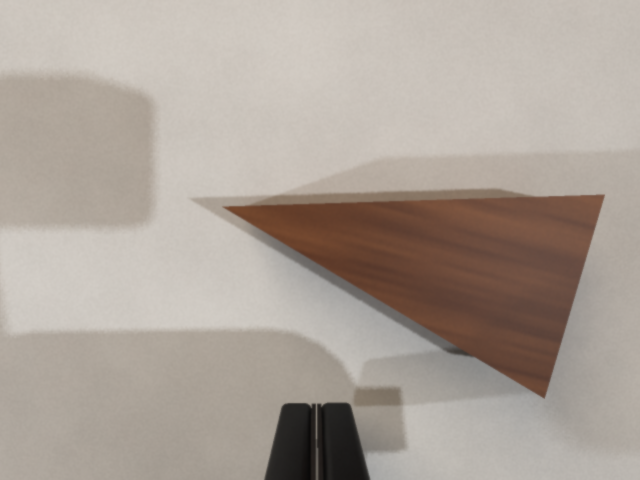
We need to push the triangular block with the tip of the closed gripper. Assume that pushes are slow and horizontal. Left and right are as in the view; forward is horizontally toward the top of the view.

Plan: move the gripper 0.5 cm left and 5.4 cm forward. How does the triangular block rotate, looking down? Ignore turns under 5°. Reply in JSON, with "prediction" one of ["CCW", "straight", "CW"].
{"prediction": "CW"}
